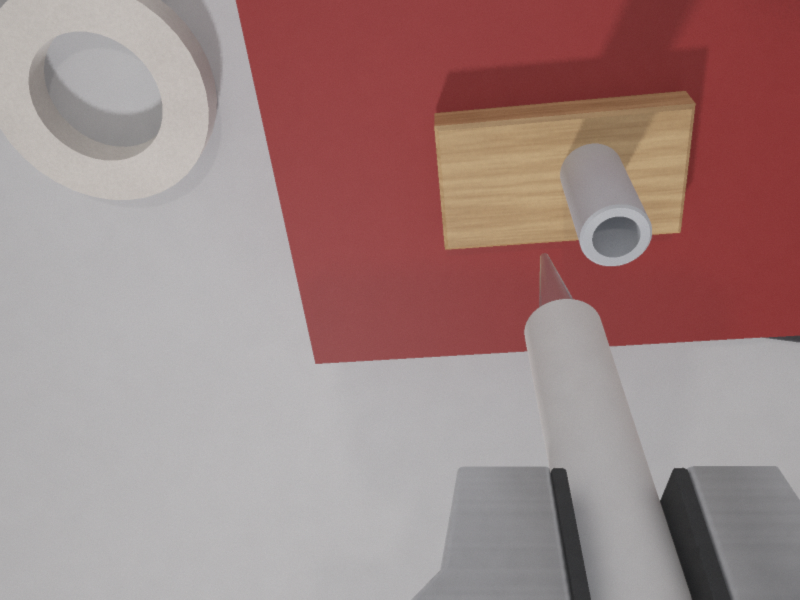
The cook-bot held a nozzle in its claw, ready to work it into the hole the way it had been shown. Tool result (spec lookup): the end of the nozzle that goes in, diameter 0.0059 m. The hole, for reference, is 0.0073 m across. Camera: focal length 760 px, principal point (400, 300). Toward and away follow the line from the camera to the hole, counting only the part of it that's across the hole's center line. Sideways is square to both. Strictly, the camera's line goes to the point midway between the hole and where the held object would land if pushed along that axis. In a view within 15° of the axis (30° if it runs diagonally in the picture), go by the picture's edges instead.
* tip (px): (544, 256)
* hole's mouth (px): (616, 237)
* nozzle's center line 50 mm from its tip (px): (616, 541)
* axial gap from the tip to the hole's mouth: 6.1 mm
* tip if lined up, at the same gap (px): (624, 258)
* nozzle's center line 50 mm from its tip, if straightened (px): (606, 536)
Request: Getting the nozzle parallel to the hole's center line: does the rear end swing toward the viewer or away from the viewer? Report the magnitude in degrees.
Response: toward, 1°
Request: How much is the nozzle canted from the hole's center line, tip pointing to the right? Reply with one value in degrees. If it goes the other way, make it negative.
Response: -1
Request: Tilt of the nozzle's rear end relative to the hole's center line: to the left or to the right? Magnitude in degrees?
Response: right, 1°
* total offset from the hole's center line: 11.7 mm
